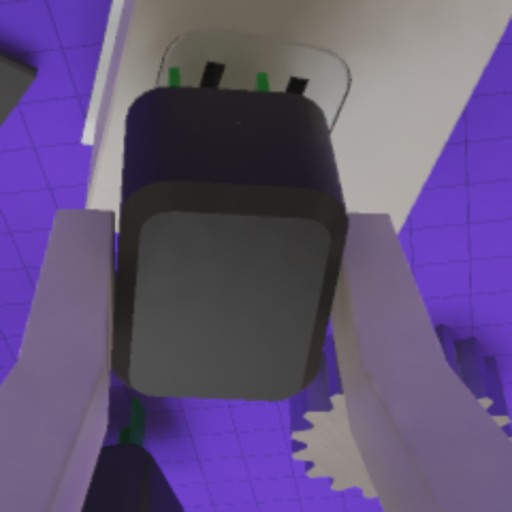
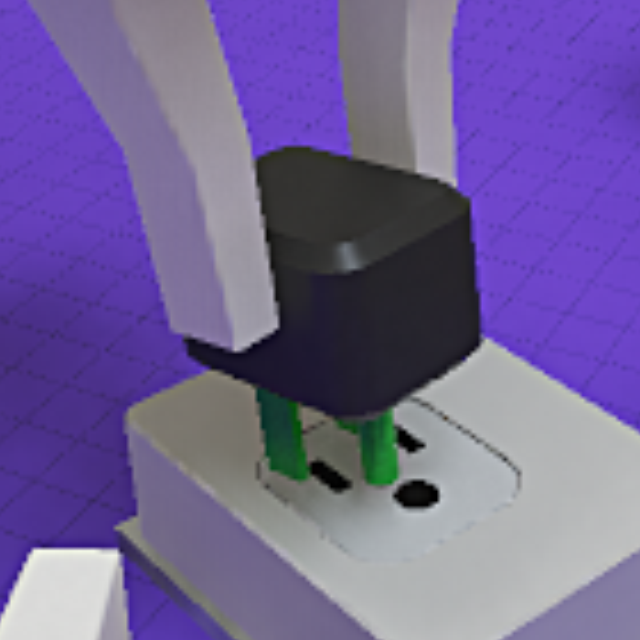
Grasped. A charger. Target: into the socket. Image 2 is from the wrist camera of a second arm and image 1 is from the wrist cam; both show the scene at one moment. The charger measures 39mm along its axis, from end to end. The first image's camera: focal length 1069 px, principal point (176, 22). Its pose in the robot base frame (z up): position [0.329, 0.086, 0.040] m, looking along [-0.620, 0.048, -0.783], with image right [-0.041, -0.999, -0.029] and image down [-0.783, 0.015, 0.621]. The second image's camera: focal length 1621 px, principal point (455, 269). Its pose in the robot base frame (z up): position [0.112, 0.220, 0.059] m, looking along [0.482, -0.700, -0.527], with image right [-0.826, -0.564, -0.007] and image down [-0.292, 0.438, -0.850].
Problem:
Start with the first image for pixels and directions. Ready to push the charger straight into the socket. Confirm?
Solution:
No. Tilt the charger's tail end 2.4 degrees left and 7.5 degrees farther from the camera, pivoting on its tip. Twist it 7.7 degrees clockwise, as seen from its tail end. Move the charger 5 mm right and 3 mm farther from the camera. Then push it straight in.
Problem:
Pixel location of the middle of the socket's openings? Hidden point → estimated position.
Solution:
(243, 113)
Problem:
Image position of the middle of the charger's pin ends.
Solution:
(212, 114)
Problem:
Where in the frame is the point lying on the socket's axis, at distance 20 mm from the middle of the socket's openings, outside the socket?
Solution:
(246, 213)
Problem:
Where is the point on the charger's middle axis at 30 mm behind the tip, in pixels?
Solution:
(221, 256)
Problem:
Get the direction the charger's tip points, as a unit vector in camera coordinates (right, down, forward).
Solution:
[-0.01, -0.51, 0.86]
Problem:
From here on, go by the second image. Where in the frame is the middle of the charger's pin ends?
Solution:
(350, 465)
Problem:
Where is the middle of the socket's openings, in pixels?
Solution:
(388, 473)
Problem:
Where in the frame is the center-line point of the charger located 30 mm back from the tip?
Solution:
(321, 260)
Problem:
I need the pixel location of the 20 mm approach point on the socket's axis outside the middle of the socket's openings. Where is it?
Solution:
(384, 351)
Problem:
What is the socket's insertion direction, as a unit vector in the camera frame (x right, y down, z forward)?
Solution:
[0.01, 0.85, 0.53]
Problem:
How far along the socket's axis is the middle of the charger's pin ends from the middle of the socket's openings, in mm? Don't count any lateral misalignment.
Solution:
3 mm
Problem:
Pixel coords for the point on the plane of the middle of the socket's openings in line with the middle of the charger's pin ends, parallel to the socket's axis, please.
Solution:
(351, 484)
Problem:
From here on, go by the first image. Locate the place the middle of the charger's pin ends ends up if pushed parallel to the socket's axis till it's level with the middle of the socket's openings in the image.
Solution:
(212, 99)
